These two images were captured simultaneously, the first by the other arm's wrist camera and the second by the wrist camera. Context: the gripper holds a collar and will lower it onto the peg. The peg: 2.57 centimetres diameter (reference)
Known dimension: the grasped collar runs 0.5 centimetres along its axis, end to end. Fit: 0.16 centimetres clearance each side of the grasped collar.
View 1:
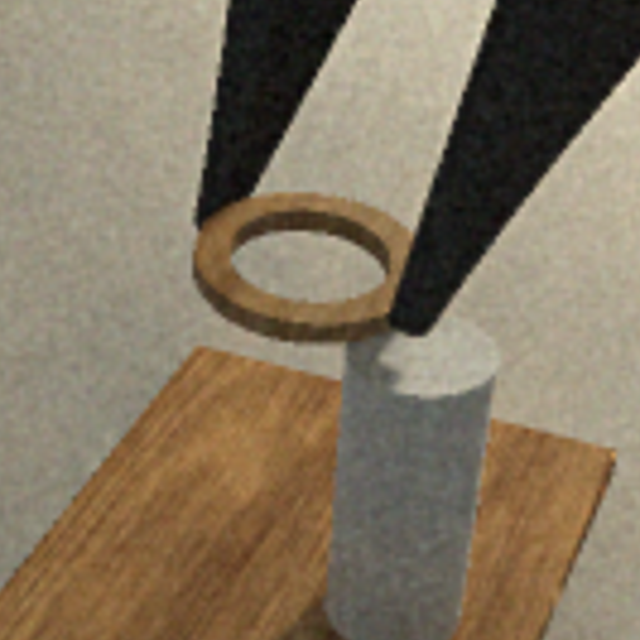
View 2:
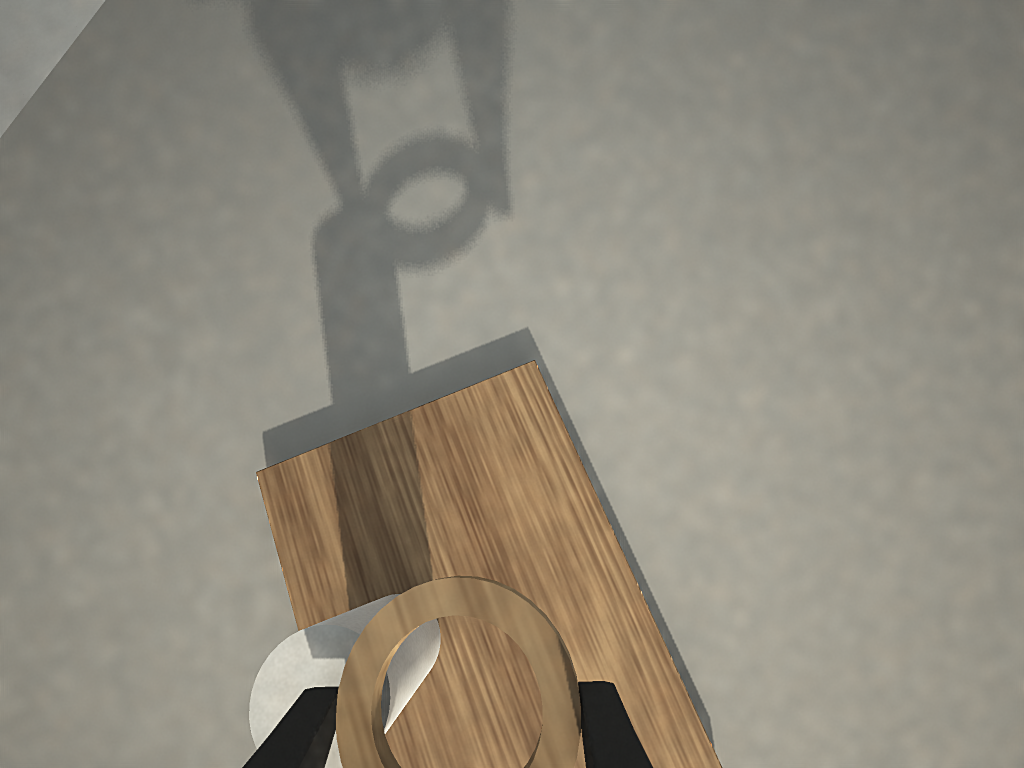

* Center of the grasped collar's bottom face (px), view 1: [306, 276]
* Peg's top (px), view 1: [421, 352]
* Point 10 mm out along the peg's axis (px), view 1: [427, 303]
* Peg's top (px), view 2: [319, 701]
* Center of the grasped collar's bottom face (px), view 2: [461, 701]
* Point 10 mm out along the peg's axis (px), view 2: [297, 719]
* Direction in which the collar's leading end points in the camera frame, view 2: [0.11, 0.28, 0.95]
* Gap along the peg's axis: 4.1 mm
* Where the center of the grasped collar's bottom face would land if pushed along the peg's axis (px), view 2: [463, 694]
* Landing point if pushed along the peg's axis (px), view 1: [304, 295]

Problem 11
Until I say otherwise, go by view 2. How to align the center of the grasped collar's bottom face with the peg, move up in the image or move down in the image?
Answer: Down

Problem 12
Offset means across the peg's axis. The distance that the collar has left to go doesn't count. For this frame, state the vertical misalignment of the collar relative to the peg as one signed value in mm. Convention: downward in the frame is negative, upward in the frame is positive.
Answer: +1.2 mm

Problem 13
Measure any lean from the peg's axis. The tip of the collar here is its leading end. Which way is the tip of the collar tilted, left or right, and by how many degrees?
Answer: Right, 5 degrees

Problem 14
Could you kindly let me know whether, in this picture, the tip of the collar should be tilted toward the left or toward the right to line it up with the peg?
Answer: The tip should be tilted toward the left.
